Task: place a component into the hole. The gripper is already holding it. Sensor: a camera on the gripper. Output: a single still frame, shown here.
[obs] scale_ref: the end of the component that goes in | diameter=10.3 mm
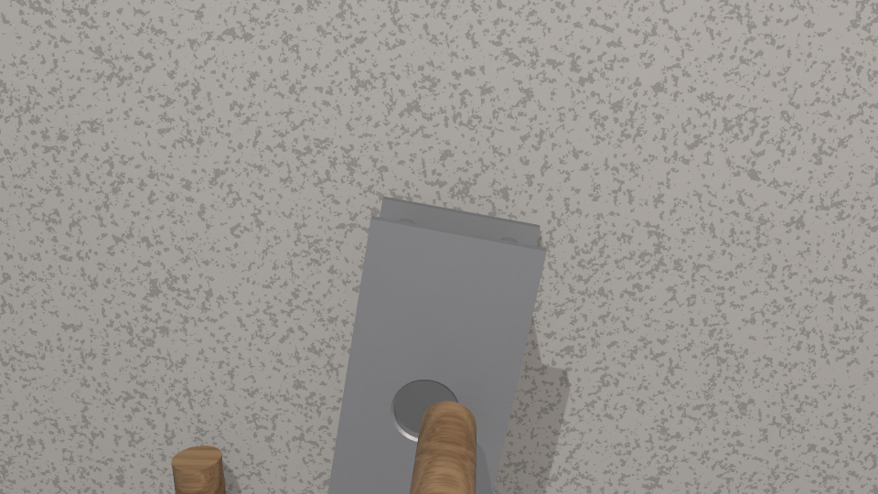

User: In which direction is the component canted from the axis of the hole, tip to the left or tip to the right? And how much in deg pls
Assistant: 0 degrees
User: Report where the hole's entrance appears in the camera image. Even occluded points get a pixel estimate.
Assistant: (425, 411)
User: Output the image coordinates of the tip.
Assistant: (448, 426)
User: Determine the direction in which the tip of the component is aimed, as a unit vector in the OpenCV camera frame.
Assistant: [0.05, -0.26, 0.96]
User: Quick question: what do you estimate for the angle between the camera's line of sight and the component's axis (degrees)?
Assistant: 28 degrees
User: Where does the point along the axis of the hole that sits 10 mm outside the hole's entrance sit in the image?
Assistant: (421, 438)
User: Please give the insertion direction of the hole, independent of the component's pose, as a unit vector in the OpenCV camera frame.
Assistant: [0.06, -0.27, 0.96]
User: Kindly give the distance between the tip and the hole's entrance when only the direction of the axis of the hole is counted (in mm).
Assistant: 5 mm
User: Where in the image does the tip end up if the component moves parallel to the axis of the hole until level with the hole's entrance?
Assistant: (449, 413)
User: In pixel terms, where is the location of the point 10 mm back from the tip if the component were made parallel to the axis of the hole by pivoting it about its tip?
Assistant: (445, 455)
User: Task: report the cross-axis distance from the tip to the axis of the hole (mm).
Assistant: 5 mm
